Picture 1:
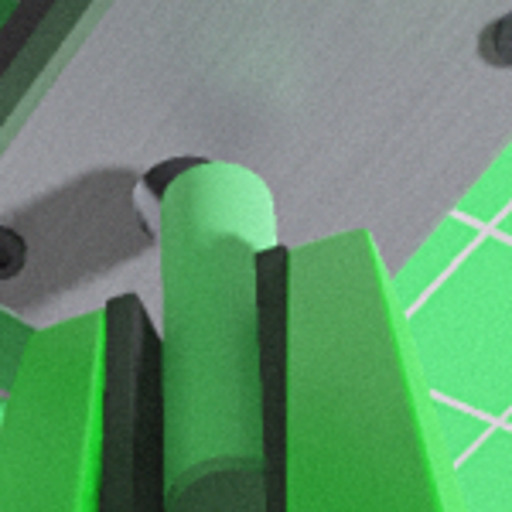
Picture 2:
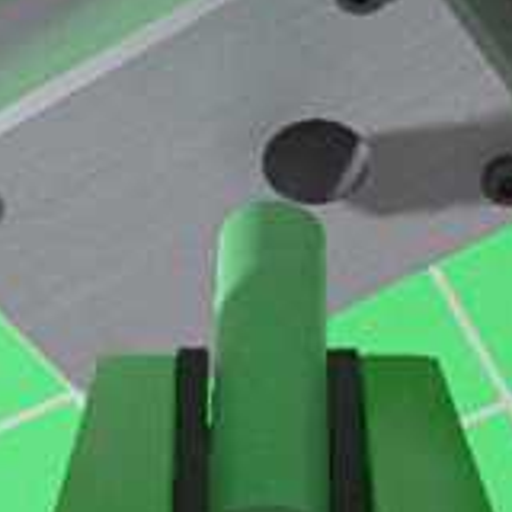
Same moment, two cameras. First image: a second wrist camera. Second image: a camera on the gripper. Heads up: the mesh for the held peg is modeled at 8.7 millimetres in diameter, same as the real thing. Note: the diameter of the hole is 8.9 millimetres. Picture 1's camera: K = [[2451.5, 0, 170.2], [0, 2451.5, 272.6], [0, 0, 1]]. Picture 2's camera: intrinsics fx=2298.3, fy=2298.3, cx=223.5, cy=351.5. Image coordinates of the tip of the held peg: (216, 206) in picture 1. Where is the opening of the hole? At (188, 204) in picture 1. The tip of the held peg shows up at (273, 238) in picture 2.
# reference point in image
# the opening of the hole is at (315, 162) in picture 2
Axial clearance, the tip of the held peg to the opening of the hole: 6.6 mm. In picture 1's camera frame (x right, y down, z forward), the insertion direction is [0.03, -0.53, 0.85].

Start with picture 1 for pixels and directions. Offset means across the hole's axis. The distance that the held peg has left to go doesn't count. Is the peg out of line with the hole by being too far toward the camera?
Yes
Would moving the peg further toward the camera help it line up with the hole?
No
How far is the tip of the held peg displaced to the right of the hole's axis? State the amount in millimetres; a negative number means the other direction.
2.2
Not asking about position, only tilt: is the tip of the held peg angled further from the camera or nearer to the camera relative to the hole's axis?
nearer
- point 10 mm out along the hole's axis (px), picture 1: (184, 270)
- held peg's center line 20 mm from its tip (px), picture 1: (224, 360)
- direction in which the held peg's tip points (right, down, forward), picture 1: [-0.01, -0.56, 0.83]
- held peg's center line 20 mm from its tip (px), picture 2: (270, 399)
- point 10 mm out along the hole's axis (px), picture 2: (319, 239)
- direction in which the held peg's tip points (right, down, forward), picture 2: [0.03, -0.63, 0.78]
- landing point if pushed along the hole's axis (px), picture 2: (271, 188)
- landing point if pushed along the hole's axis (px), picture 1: (217, 163)
